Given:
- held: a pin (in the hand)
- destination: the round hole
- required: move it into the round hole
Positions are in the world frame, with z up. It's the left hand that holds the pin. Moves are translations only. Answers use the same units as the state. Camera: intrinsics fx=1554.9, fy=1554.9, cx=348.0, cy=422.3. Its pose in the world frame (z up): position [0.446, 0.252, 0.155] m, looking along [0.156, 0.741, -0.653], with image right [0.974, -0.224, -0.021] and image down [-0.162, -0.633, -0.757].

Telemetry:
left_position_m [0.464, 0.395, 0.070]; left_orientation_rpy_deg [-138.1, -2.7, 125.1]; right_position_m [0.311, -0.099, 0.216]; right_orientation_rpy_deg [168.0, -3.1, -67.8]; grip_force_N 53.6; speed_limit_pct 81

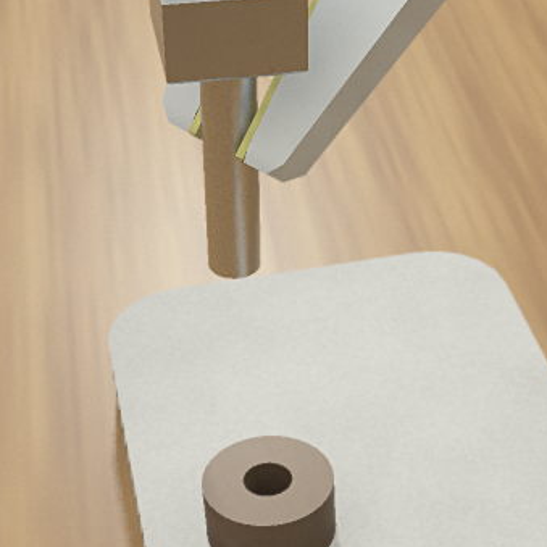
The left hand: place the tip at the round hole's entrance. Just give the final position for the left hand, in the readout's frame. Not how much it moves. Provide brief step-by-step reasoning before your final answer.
Now at [0.464, 0.395, 0.070]
Move by [0.002, 0.002, -0.035]
x: 0.464 + 0.002 = 0.466
y: 0.395 + 0.002 = 0.397
z: 0.070 - 0.035 = 0.035
=> [0.466, 0.397, 0.035]
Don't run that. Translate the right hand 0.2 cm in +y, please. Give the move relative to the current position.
[0.000, 0.002, 0.000]
